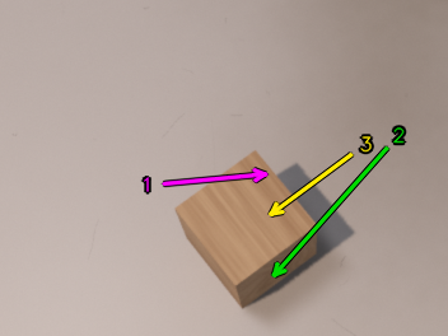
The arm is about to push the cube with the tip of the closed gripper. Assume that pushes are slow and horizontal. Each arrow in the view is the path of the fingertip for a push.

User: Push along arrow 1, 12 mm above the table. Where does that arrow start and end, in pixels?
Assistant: From (164, 183) to (265, 174)

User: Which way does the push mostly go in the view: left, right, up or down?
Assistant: right

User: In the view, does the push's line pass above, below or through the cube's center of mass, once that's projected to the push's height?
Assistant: Above it

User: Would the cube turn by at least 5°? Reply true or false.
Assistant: true
